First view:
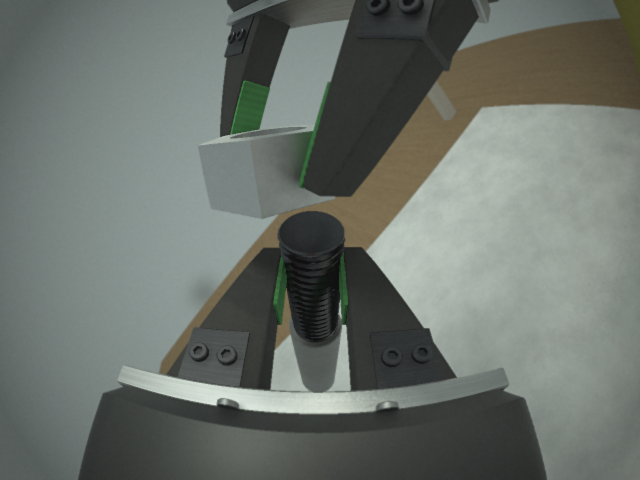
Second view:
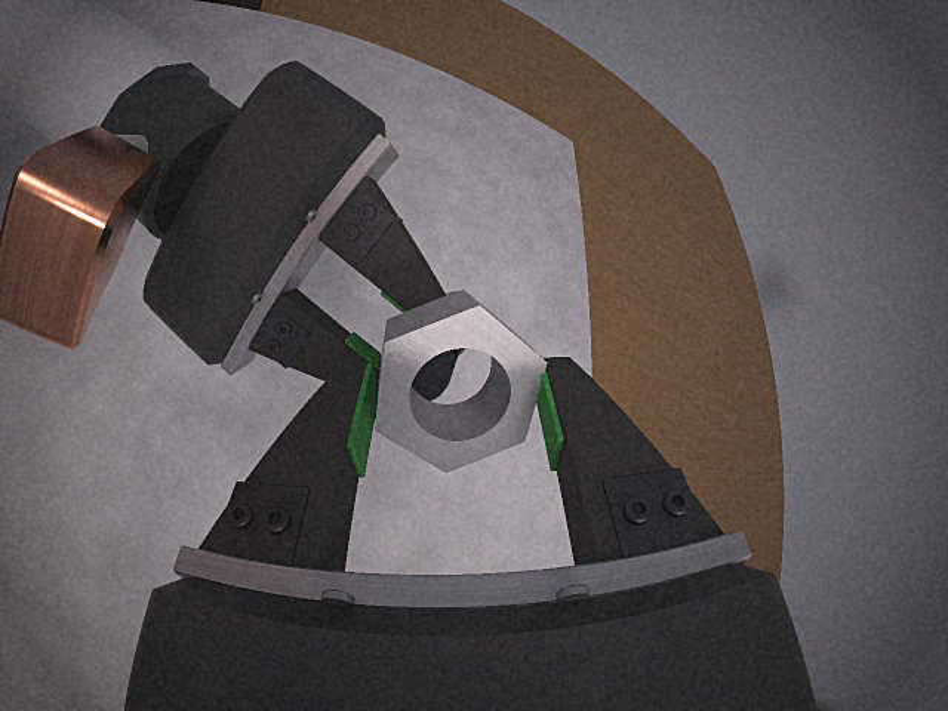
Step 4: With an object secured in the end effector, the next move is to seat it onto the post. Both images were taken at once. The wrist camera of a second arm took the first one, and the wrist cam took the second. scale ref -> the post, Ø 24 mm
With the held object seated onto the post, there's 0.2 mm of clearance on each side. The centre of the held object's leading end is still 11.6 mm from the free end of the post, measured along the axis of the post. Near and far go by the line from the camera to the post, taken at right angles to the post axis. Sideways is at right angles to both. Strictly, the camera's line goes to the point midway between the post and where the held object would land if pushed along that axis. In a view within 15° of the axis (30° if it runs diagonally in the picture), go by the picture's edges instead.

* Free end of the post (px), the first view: [311, 230]
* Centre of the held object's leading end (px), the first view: [275, 192]
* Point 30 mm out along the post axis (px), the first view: [307, 147]
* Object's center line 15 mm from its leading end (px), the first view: [270, 148]
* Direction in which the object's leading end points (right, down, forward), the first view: [0.07, 0.87, 0.48]
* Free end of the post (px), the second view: [414, 370]
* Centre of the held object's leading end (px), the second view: [449, 365]
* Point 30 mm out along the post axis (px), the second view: [392, 403]
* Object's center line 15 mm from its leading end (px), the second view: [457, 387]
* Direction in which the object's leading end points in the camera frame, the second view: [-0.19, -0.34, 0.92]
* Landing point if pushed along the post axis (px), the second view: [452, 356]
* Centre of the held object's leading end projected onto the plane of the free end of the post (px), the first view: [279, 219]

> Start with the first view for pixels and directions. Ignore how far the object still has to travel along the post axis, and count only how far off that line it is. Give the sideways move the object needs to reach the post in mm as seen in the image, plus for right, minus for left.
+10.7 mm

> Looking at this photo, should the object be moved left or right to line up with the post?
It should be moved right.

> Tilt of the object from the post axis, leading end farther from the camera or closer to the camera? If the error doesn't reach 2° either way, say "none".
Closer

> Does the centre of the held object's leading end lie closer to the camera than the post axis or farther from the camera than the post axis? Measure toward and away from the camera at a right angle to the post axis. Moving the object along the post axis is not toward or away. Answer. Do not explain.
Farther

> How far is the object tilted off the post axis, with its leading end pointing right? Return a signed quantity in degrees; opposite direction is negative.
2
